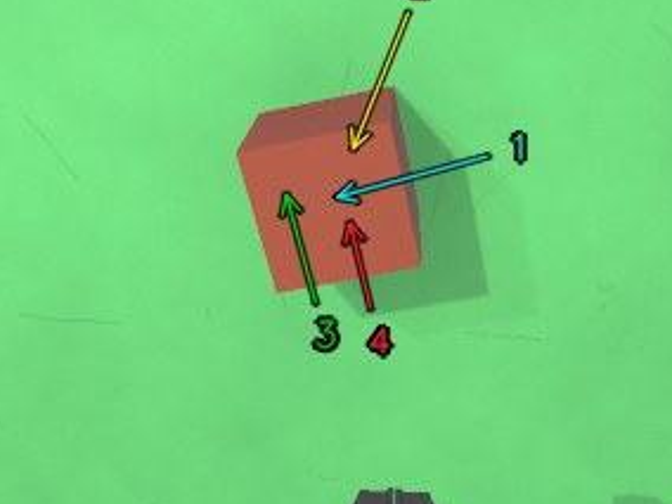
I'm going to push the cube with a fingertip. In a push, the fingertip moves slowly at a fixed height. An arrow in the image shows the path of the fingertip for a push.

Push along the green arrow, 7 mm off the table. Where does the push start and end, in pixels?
From [315, 303] to [286, 194]

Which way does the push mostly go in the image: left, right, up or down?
up

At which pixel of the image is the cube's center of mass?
[336, 186]

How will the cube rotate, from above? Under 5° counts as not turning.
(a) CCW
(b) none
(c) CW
c
